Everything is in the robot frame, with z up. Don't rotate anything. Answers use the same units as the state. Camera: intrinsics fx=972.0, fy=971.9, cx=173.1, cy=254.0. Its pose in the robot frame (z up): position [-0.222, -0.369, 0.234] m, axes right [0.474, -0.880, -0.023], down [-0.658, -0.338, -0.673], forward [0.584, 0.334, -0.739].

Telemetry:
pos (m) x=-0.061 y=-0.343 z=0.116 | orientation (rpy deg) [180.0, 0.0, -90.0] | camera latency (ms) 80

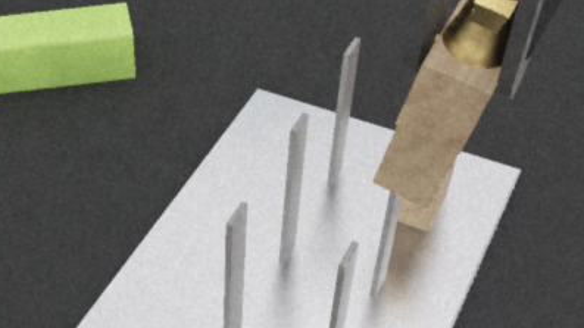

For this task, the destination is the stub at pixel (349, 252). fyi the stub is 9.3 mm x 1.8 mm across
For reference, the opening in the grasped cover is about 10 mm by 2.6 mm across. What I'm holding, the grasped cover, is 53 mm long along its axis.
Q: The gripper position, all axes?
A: x=-0.061 y=-0.343 z=0.116
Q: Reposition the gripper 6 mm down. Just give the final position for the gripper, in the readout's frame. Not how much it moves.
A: x=-0.061 y=-0.343 z=0.110
